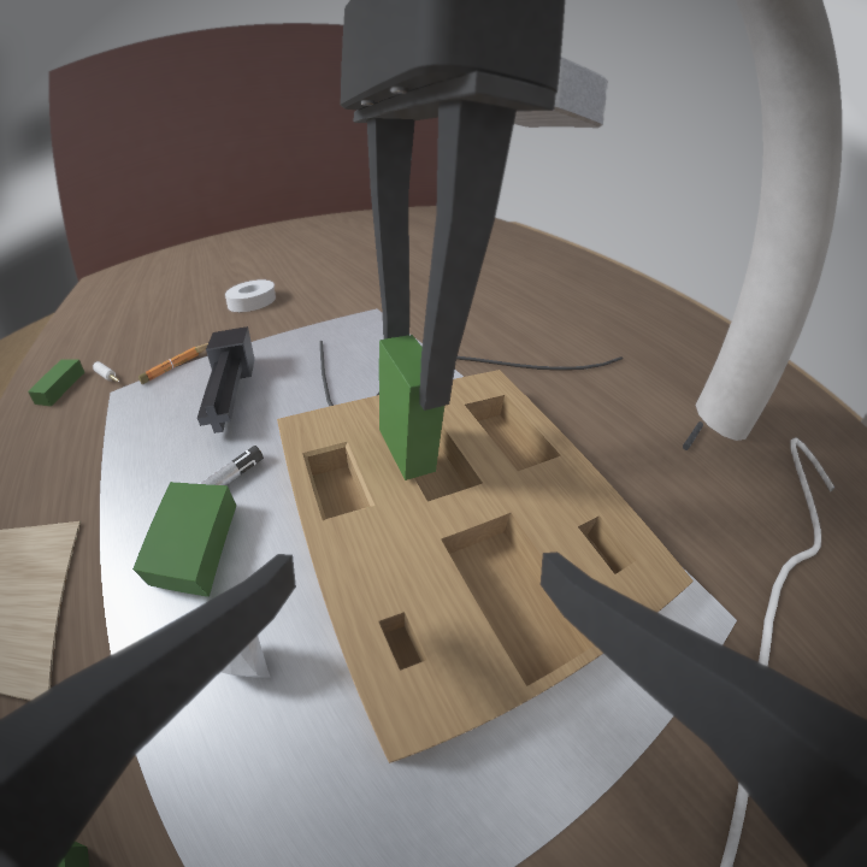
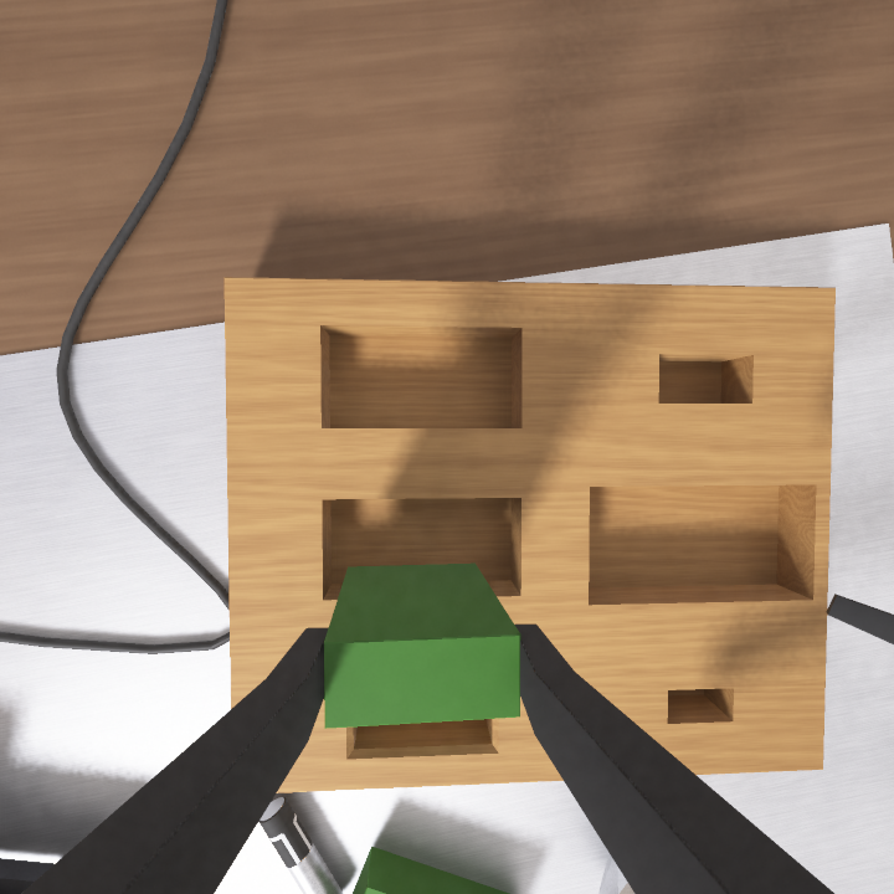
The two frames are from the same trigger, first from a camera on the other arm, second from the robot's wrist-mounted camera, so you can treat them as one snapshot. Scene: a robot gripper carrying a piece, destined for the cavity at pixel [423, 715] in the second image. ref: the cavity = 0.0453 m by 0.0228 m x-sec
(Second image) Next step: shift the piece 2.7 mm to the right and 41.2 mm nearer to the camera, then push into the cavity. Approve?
Not yet. That move goes the wrong way. Tilt the piece's back end 2° to the left, pivoting on its leading end. Shift the piece 2.7 mm to the right and 41.2 mm further from the camera. Then guide it straight in.
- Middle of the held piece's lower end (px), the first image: [406, 450]
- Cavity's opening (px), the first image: [335, 477]
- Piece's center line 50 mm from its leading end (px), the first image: [410, 375]
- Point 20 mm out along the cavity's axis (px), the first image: [331, 450]
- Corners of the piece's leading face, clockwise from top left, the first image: [379, 430], [407, 423], [435, 472], [405, 481]
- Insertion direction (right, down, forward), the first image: [-0.06, 0.75, 0.66]
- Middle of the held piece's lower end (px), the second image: [412, 592]
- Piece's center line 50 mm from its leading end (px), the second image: [421, 660]
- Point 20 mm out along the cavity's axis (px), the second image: [424, 753]
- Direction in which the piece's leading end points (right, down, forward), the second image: [-0.10, -0.03, 0.99]
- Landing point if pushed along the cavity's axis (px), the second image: [412, 589]
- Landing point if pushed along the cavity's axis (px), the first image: [406, 453]
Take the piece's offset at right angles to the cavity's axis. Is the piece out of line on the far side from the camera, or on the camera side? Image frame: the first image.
On the far side from the camera, 14.1 mm.
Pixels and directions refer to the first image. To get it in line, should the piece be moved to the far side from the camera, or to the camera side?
To the camera side, 14.1 mm.
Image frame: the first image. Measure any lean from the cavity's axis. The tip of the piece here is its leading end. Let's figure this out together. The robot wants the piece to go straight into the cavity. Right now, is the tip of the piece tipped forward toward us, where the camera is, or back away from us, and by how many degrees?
Back away from us, 2 degrees.
